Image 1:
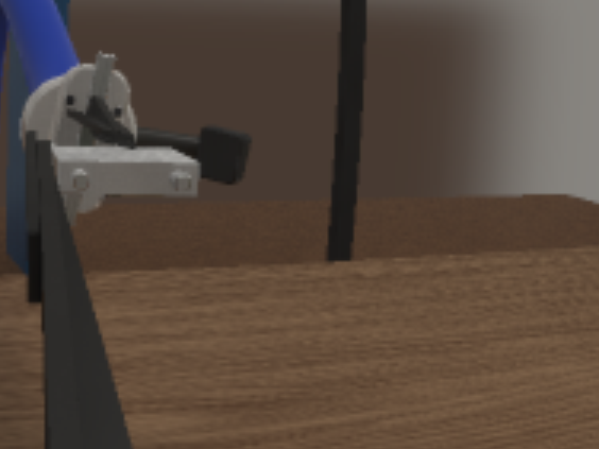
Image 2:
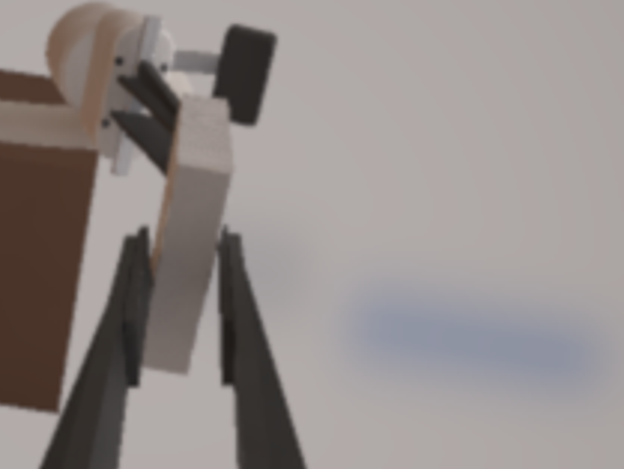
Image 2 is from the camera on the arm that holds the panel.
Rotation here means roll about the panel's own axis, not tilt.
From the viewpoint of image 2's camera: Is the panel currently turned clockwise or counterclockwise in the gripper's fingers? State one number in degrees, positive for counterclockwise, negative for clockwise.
-12.5

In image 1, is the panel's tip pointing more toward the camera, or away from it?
Toward

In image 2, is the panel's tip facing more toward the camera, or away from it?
Away

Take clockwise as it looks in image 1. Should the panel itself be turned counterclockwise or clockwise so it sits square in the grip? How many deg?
Clockwise, 12.5°

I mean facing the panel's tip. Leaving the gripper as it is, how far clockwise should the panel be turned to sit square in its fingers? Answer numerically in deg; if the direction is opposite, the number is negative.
12.5
